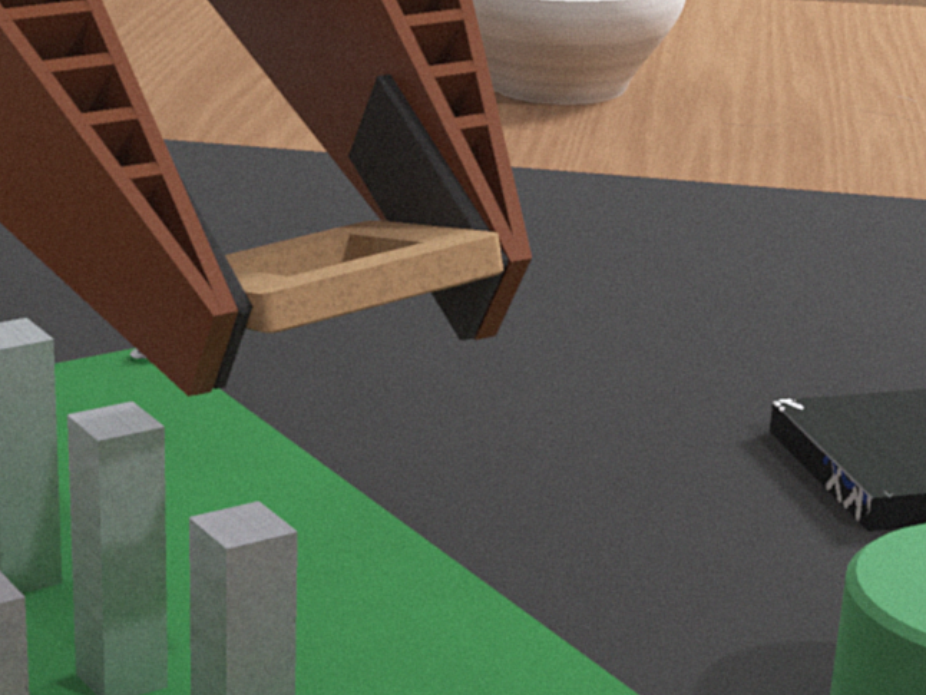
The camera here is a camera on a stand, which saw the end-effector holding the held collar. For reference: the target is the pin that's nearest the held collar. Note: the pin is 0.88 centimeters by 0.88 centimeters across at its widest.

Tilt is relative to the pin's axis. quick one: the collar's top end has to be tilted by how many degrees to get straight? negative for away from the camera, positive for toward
+10.5°

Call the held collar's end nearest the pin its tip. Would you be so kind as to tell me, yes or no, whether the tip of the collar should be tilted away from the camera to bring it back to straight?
Yes

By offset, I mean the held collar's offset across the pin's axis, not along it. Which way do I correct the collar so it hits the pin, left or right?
left

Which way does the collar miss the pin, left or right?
right

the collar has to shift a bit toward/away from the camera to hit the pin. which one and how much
toward, 4.8 mm

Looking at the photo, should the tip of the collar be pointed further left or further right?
It should be pointed further left.

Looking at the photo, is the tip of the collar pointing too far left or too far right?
It's pointing too far right.
